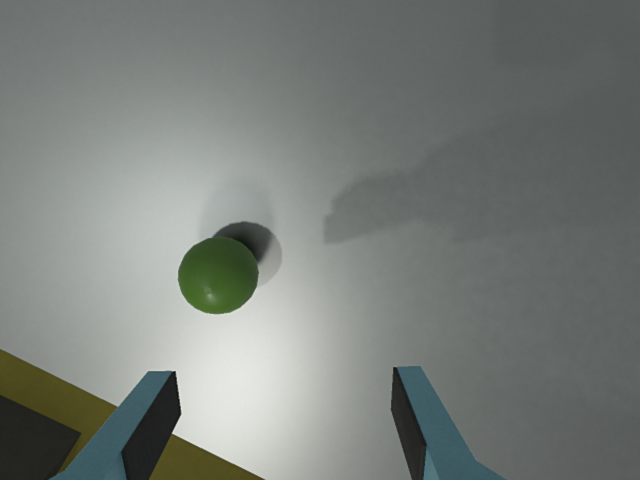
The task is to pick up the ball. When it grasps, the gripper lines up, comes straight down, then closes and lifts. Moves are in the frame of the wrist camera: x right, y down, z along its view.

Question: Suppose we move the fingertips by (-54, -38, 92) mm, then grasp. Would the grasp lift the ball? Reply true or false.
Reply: true

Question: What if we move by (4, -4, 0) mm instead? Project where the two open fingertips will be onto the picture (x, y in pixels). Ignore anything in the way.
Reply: (191, 381) and (403, 377)
